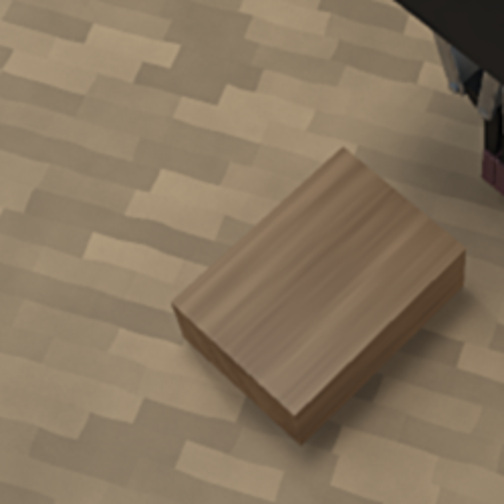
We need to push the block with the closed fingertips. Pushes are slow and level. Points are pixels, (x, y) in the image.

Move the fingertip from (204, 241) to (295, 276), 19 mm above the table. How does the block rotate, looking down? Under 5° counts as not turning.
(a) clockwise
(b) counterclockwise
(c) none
c
